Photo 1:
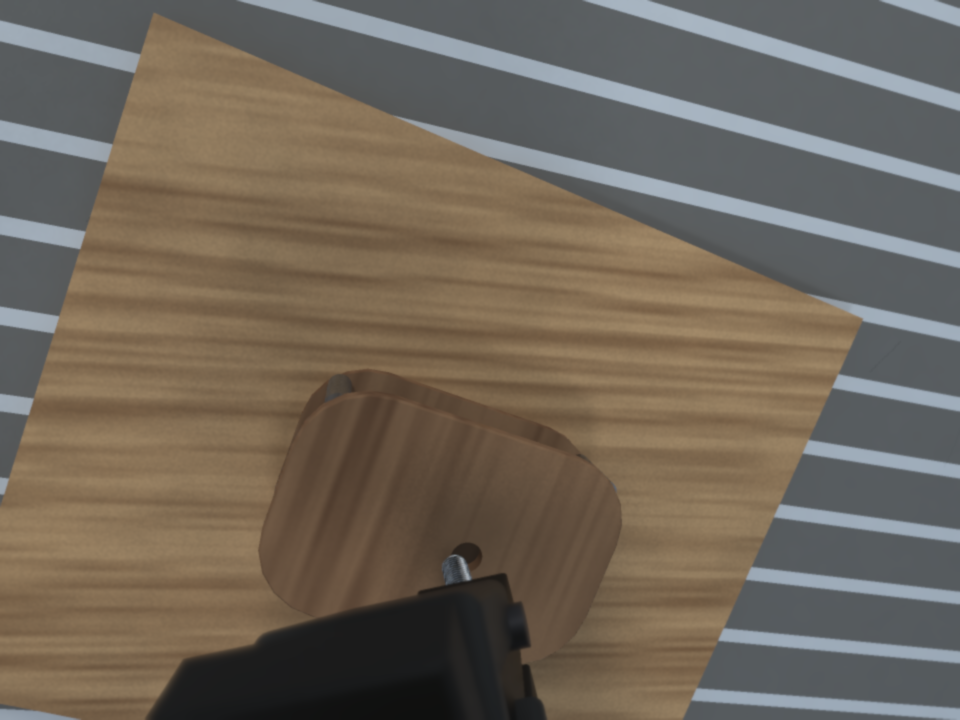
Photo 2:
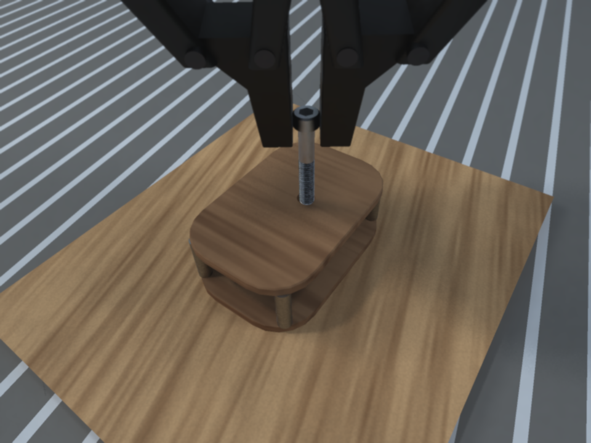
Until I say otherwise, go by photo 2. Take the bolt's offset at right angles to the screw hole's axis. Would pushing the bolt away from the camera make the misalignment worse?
No

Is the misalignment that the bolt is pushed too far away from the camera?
No

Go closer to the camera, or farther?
Farther.
